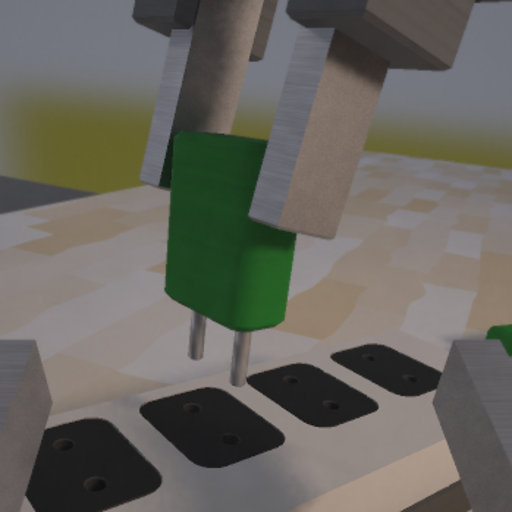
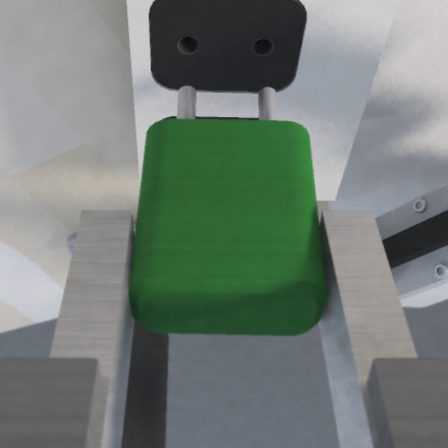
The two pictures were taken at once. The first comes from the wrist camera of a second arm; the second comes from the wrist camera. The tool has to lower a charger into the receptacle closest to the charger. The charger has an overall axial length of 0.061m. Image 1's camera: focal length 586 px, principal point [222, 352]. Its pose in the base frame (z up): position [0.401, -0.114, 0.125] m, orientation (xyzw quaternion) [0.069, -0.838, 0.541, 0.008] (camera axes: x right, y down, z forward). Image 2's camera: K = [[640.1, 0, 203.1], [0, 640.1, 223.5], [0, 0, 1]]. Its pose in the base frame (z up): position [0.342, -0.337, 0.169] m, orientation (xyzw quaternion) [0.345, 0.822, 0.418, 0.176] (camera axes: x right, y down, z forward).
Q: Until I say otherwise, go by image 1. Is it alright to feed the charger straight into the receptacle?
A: Not yet. Tilt the charger's tail end 2° toward the viewer, pivoting on its tip. Then push it straight in.
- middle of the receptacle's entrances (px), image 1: [210, 422]
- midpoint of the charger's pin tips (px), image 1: [215, 370]
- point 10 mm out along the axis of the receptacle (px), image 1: [213, 392]
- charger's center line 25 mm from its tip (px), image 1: [224, 283]
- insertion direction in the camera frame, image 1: [-0.09, 0.91, 0.41]
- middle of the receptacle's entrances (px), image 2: [225, 46]
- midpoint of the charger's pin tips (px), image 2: [227, 92]
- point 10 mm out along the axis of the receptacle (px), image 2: [226, 72]
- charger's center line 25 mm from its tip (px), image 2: [227, 169]
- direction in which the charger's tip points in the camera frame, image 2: [0.02, -0.79, 0.61]
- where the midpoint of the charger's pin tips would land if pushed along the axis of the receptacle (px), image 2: [225, 46]
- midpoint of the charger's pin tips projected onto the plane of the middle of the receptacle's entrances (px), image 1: [210, 422]
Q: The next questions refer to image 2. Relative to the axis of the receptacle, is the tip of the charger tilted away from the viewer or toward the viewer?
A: away
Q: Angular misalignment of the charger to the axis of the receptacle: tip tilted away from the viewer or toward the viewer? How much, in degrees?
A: away, 2°
